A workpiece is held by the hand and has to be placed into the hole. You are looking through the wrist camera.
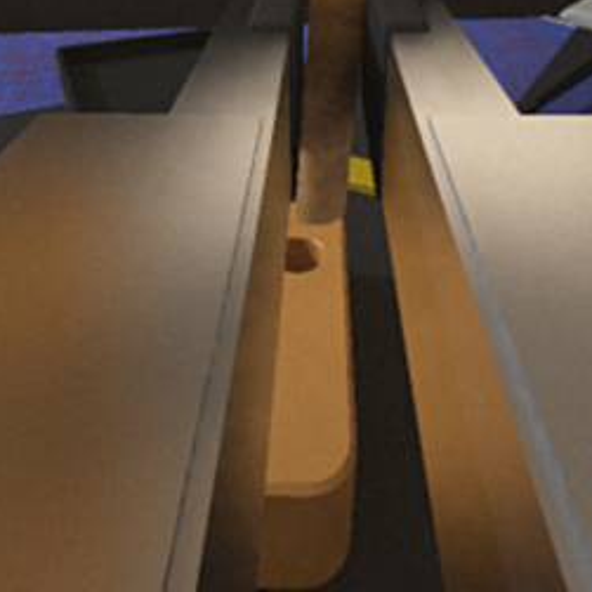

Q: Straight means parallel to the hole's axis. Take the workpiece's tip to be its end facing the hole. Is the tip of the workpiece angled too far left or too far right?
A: Too far left
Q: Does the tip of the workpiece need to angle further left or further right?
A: Further right
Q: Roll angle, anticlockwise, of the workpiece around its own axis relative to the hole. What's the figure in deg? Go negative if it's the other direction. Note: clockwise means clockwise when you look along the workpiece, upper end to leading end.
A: 0
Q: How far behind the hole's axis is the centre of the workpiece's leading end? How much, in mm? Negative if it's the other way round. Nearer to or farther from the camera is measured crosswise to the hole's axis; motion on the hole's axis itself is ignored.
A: -35.9
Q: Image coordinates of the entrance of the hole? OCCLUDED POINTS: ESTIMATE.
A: (297,253)
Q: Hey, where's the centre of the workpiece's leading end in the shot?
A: (313,204)
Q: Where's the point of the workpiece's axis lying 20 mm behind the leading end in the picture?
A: (321,115)
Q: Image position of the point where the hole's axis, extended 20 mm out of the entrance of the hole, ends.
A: (298,192)
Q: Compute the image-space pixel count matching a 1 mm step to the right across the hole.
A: 3.6
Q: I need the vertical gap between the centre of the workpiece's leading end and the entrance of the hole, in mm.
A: 42.0
